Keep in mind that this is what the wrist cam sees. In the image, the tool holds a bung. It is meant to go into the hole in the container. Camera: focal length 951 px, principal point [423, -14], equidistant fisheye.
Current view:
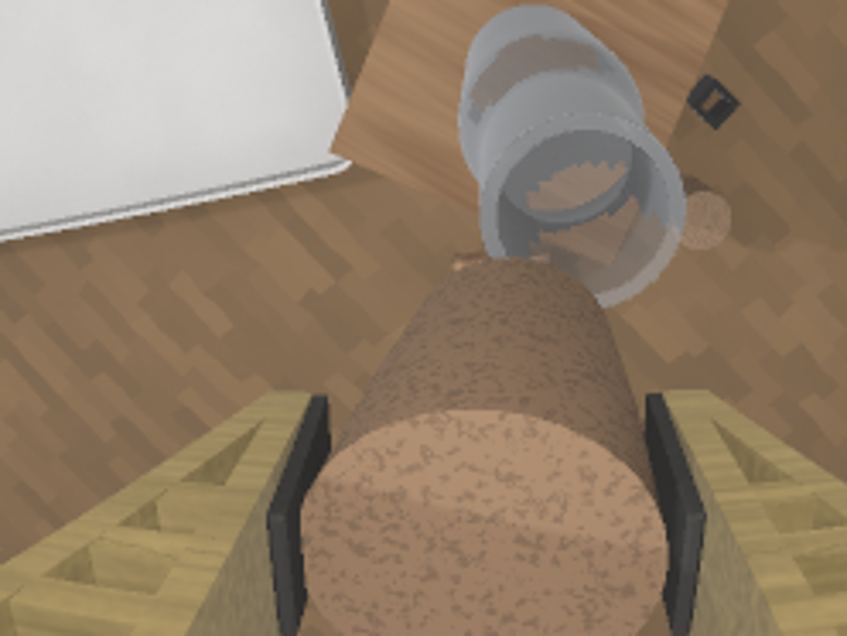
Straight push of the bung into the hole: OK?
Not yet. Swing the bung's rear end 4° right, pivoting on its tip. Move the bung 11.2 mm right and 0.8 mm closer to the camera. Then push it straight in.
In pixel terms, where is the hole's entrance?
[583, 214]
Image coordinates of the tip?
[510, 351]
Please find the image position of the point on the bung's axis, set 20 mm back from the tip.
[496, 452]
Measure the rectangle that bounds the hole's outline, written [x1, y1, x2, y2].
[496, 129, 669, 296]
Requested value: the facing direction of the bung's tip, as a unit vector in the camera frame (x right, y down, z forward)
[0.14, -0.05, 0.99]
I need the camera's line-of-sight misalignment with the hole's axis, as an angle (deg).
17
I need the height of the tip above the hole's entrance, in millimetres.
37.5
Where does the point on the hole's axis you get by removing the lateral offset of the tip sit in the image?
[621, 321]
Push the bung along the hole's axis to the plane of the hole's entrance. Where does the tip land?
[504, 237]
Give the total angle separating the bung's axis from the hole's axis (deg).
4
